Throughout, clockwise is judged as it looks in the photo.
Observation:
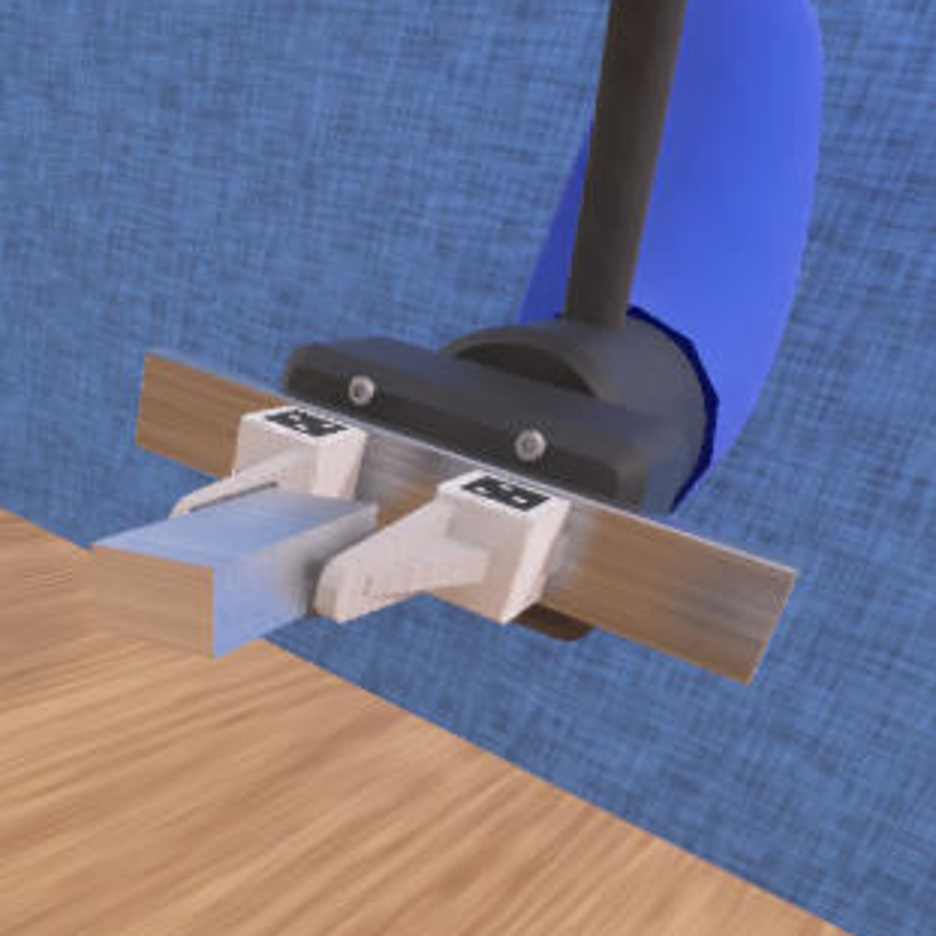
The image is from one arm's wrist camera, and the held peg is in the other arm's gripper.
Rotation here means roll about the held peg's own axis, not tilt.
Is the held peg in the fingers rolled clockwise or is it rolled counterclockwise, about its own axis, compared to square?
counterclockwise
